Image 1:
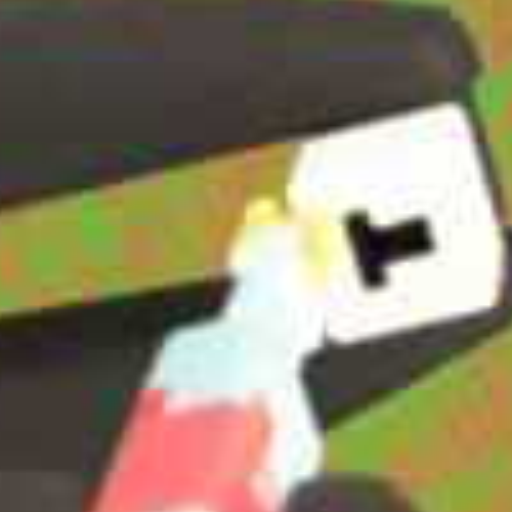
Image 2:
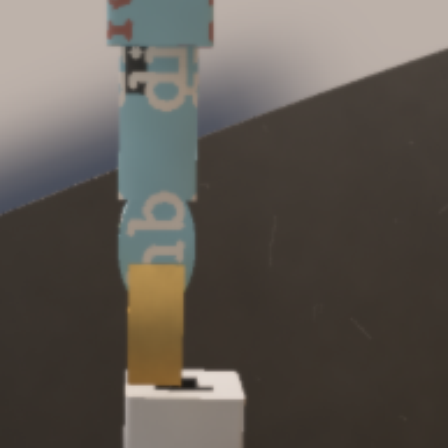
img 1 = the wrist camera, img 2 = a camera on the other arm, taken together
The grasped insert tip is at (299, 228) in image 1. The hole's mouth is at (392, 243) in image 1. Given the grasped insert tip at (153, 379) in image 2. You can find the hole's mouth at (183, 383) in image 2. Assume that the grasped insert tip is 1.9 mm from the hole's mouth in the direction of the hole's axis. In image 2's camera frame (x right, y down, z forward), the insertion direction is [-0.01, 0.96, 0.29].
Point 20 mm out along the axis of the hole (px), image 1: (371, 337)
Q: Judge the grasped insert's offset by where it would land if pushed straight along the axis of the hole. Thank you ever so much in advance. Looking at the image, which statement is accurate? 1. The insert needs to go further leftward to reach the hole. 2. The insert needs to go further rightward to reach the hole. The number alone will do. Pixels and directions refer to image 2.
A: 2
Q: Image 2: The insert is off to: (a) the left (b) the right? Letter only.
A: a
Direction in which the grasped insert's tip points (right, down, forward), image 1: [0.20, -0.38, 0.90]
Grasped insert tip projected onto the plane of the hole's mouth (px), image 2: (153, 396)
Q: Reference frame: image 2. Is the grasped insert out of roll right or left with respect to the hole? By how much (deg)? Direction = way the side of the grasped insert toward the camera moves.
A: 1° right
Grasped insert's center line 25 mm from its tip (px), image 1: (259, 347)
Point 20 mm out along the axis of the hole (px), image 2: (188, 201)
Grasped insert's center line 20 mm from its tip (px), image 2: (157, 188)
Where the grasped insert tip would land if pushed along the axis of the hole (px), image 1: (301, 220)
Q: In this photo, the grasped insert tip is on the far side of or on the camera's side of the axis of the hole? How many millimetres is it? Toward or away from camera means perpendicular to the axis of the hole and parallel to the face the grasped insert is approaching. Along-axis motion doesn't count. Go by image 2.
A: 6 mm to the camera's side
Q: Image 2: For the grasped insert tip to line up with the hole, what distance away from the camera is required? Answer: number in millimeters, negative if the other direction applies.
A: 6
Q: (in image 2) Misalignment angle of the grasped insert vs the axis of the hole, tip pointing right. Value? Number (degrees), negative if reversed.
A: 0
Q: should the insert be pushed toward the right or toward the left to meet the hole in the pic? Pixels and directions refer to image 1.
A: toward the right
